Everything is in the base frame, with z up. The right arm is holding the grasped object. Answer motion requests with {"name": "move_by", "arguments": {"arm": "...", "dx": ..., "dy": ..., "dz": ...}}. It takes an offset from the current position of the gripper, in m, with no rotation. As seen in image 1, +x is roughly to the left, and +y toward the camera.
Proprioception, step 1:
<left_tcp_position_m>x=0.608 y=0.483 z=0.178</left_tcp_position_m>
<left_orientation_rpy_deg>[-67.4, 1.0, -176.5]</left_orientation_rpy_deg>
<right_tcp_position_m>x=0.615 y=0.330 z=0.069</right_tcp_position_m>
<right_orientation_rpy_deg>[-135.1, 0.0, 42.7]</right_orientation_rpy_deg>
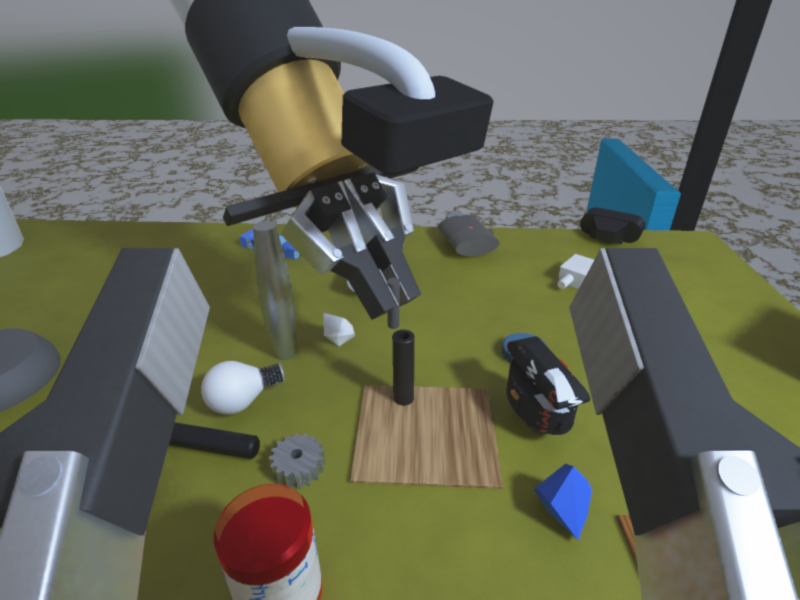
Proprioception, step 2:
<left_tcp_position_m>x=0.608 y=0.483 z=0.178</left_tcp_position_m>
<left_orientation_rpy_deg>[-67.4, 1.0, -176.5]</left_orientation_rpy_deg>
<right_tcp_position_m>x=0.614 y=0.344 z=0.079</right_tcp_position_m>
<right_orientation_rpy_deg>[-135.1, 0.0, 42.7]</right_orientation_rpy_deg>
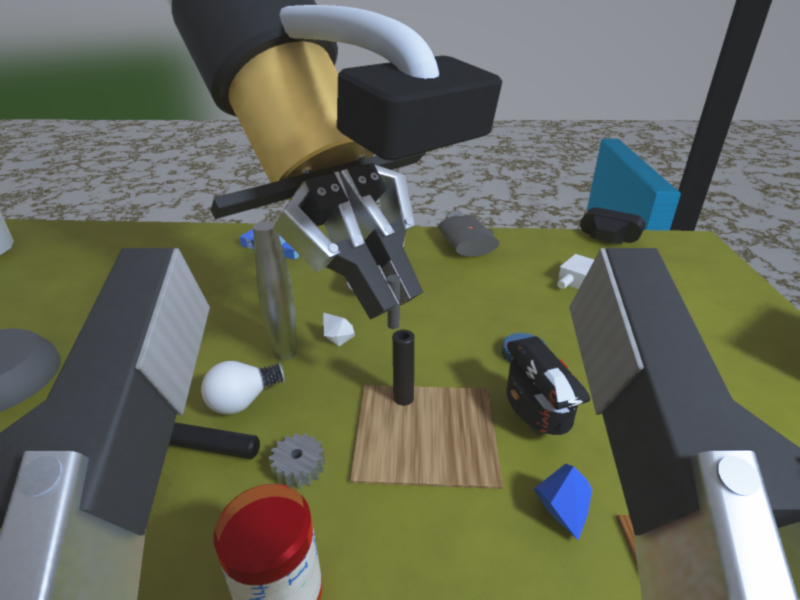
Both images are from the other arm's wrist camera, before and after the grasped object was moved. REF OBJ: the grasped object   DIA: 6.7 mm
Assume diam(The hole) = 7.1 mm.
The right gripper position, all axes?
x=0.614 y=0.344 z=0.079
